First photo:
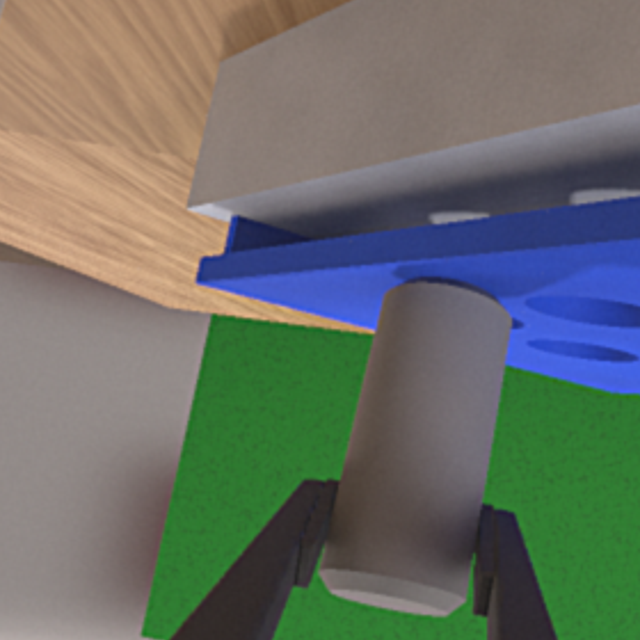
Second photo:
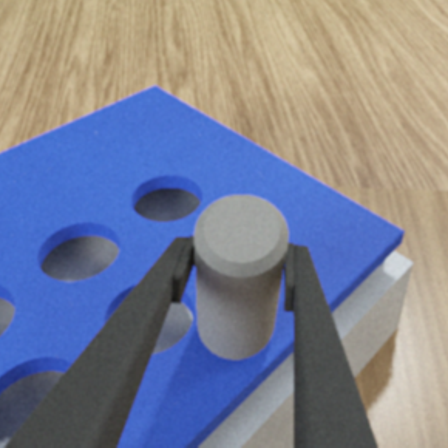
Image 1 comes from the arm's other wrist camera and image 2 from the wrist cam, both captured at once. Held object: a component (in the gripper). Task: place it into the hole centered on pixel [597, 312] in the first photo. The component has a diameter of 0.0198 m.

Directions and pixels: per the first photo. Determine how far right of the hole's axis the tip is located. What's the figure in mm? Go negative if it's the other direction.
-23

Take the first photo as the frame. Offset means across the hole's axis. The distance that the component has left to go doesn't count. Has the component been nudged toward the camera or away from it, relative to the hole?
Toward it

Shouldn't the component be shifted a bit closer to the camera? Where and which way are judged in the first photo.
No

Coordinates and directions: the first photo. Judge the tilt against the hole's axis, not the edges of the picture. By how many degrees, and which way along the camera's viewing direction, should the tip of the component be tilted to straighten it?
13° toward the camera

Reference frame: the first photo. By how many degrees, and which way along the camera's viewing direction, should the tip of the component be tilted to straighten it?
13° toward the camera
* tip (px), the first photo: (449, 299)
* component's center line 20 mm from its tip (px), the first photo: (424, 427)
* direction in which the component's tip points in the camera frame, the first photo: [0.17, -0.87, 0.45]
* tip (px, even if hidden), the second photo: (236, 323)
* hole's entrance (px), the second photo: (149, 315)
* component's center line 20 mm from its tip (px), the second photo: (238, 284)
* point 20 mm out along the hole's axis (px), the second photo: (145, 260)
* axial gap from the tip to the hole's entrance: 2 mm
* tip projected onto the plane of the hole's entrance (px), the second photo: (236, 328)
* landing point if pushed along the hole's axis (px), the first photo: (451, 287)
